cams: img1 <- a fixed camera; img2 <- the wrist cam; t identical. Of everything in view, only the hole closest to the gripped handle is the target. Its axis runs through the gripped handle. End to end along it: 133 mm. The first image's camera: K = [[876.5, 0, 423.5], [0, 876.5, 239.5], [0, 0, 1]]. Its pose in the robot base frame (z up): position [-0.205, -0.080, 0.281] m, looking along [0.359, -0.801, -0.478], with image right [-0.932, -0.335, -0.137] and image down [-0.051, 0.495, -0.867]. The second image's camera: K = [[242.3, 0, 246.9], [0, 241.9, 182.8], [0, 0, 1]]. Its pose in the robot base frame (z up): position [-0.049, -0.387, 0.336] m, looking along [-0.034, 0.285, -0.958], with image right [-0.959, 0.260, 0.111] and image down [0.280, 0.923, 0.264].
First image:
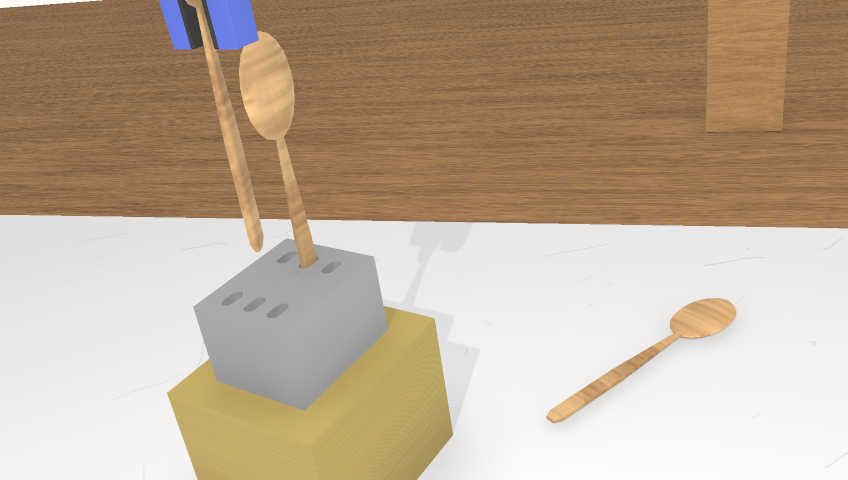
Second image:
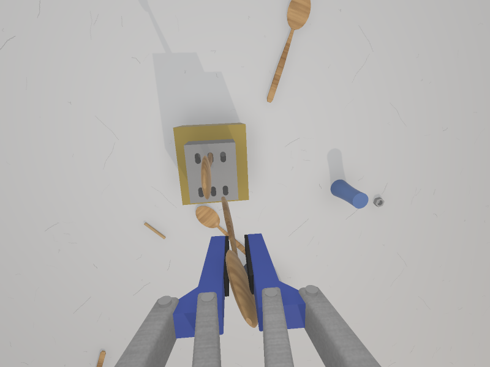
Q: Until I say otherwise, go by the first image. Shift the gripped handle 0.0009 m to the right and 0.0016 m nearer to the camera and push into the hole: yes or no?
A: No. Tilt the gripped handle's back end 3° further from the camera, pivoting on its leading end. Roll it 23° clockwise, as seen from its back end. Then make that move, and slide it straight in.

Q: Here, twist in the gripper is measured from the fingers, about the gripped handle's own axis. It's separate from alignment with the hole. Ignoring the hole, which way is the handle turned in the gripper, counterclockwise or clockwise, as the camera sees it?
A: It's turned counterclockwise in the gripper.

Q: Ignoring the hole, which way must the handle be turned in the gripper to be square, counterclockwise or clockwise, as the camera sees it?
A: It must be turned clockwise in the gripper.
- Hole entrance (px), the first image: (277, 310)
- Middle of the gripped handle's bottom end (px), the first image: (258, 248)
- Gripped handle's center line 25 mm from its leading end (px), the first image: (244, 189)
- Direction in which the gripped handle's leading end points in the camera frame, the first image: [0.11, 0.85, 0.52]
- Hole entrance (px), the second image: (225, 190)
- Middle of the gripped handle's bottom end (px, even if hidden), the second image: (224, 199)
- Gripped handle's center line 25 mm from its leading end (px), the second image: (226, 210)
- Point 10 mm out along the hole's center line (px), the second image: (225, 193)
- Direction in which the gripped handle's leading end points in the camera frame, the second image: [-0.16, -0.28, 0.95]
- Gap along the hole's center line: 0.0270 m
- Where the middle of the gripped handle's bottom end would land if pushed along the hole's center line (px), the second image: (223, 190)
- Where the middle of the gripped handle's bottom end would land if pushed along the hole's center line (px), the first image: (274, 309)

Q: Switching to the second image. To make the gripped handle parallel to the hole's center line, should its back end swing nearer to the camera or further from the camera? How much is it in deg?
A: 1° nearer

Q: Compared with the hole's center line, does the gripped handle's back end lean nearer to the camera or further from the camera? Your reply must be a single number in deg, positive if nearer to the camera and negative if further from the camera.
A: -1
